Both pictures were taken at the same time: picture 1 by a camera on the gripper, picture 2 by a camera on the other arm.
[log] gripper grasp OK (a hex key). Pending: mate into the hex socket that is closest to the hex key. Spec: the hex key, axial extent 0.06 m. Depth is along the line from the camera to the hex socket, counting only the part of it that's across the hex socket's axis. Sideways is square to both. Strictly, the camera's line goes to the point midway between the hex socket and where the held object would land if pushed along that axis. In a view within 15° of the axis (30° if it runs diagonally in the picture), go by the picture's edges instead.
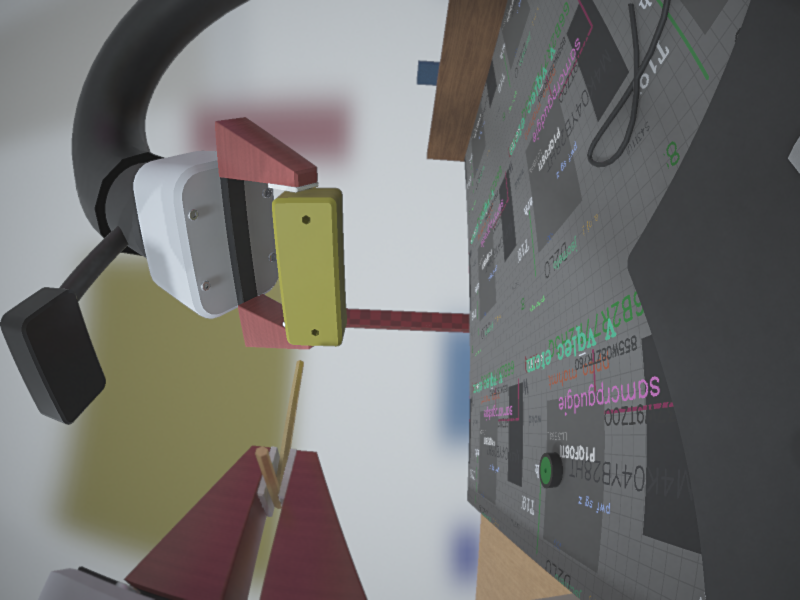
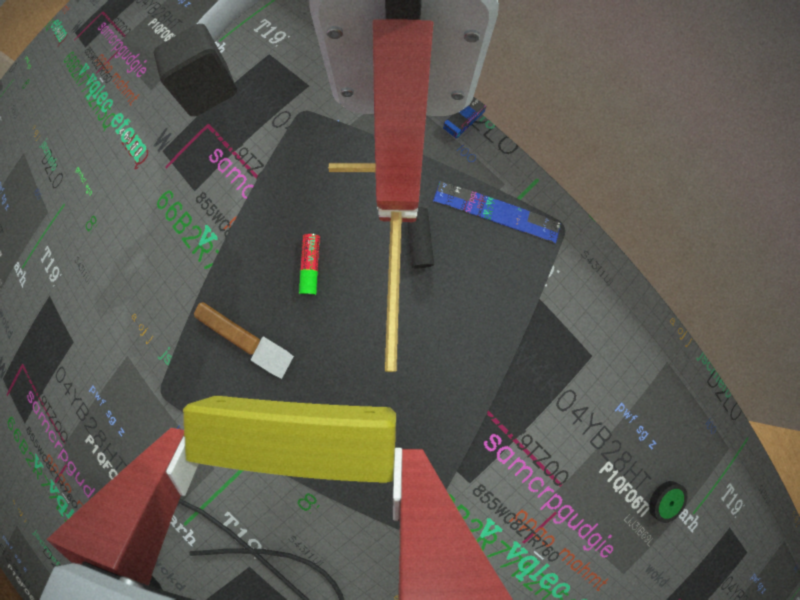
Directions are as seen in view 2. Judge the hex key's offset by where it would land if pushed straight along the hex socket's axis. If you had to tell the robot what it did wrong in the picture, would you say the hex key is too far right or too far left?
I'd say it's too far right.
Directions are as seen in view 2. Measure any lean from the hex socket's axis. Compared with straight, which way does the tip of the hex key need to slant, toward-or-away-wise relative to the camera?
Away from the camera
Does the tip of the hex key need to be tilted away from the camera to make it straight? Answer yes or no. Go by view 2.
yes
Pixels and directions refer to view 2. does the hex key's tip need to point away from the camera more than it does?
yes
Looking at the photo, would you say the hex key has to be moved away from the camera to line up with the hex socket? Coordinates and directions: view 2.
Yes
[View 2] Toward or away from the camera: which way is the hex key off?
Toward the camera
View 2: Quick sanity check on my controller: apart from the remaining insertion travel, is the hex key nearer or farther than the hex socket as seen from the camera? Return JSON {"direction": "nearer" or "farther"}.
{"direction": "nearer"}
